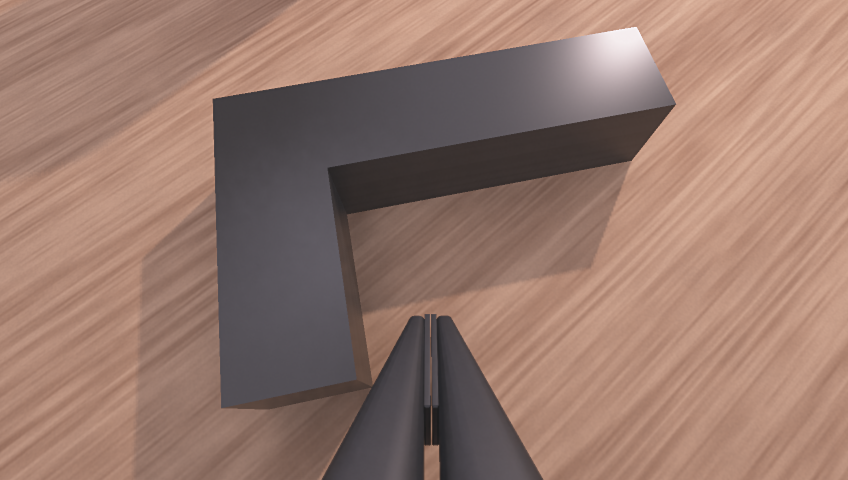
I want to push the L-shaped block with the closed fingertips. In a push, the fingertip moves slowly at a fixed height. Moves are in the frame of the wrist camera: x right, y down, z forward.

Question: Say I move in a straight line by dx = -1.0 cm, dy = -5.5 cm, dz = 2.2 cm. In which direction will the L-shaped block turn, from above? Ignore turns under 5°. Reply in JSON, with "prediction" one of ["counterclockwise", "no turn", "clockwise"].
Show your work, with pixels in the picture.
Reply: The push goes from (430, 332) to (393, 128).
In the picture, it goes mostly up.
The center of mass is at (401, 175).
The push's line passes through the center of mass.
Pushing up, through the center of mass, slides it with almost no turn.
Answer: {"prediction": "no turn"}

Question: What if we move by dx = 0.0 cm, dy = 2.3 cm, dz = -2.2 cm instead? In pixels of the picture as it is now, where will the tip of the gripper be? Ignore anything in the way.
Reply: (432, 476)

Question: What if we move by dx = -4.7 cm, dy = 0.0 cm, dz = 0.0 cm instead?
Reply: (235, 332)
